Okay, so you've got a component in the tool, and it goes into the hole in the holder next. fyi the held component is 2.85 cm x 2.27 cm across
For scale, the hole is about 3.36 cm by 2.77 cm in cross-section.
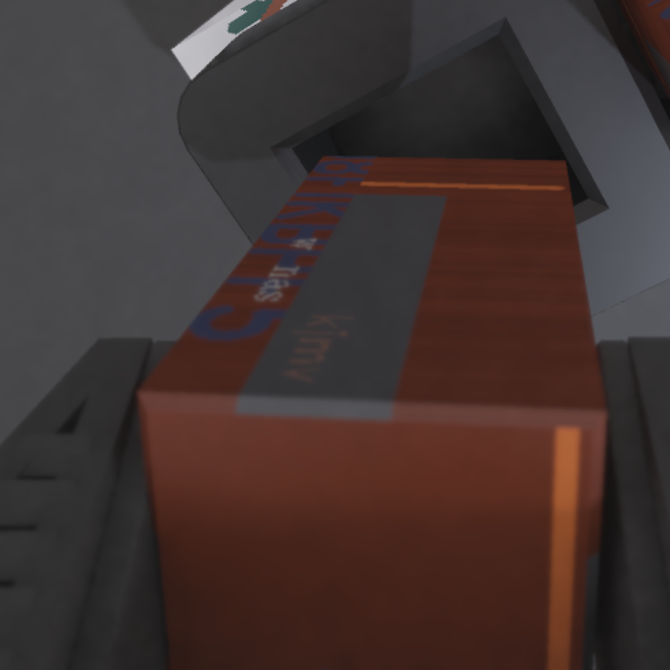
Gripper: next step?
Tilt the component's tail end 4.6 deg right and 3.8 deg farther from the camera, pivoting on its tip. Turn it 29.2 deg counterclockwise, as seen from its tail end. Then slide it straight in.

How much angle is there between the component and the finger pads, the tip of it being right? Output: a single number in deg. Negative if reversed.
+4.6

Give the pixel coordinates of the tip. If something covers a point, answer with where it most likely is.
(443, 246)

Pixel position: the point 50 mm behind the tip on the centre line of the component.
(387, 489)

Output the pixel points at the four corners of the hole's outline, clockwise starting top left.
(289, 152), (499, 36), (590, 203), (389, 306)

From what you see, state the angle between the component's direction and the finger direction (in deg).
29.9 deg

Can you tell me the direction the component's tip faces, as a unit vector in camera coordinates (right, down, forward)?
[0.09, -0.28, 0.96]

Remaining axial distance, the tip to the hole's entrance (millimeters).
21 mm

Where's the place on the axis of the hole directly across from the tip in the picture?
(441, 237)

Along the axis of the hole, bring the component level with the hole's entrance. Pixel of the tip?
(443, 186)

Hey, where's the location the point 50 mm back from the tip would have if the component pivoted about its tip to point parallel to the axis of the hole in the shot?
(444, 529)
